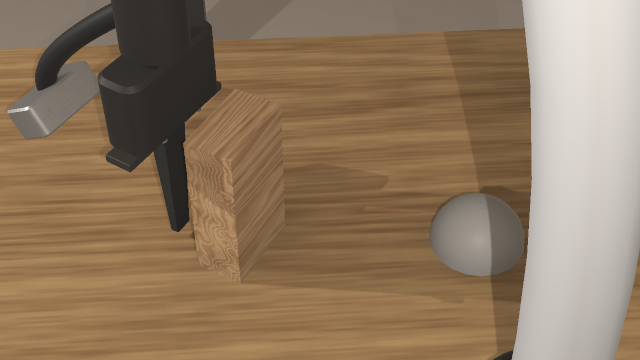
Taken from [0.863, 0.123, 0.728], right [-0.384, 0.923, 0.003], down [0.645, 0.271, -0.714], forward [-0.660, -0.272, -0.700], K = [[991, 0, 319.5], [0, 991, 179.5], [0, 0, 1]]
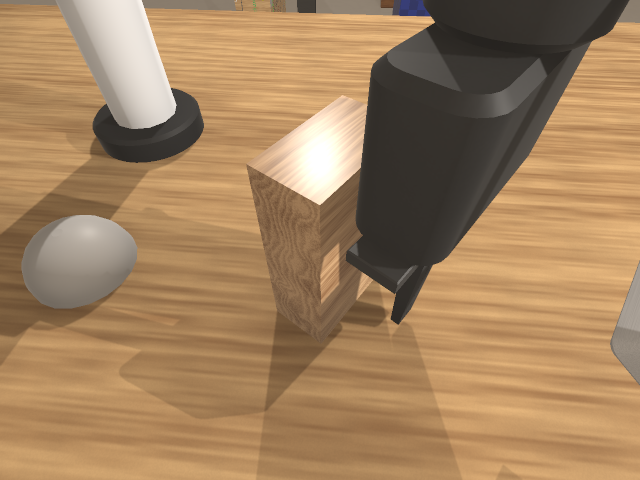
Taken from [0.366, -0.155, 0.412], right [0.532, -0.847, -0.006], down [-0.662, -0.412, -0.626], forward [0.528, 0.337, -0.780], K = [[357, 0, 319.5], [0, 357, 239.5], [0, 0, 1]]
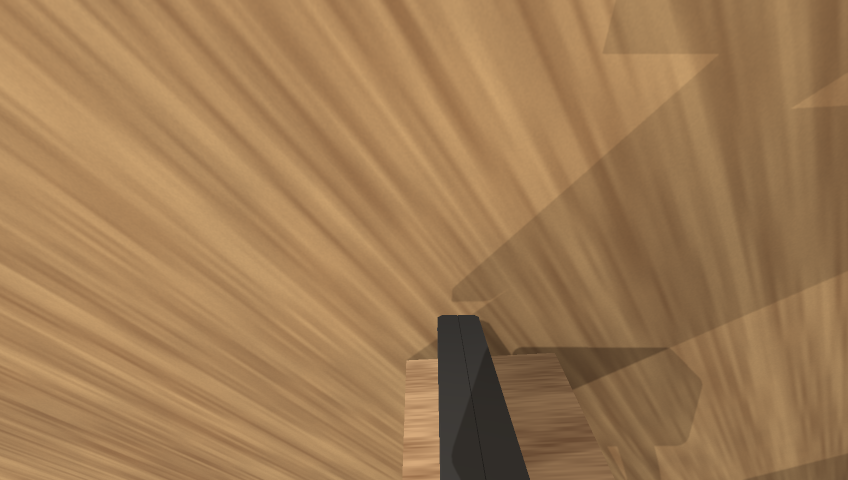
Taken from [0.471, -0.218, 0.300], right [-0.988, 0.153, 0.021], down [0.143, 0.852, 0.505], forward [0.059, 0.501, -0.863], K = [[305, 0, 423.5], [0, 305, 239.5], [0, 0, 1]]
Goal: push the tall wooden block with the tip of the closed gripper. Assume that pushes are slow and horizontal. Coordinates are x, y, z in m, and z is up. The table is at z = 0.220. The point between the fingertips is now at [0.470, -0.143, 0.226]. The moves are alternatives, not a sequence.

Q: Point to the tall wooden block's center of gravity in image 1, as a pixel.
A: [238, 188]

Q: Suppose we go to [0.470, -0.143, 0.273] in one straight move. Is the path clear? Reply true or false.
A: true

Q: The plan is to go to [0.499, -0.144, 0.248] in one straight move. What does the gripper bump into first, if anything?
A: Nothing

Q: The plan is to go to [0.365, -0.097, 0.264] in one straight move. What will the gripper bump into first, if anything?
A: Nothing
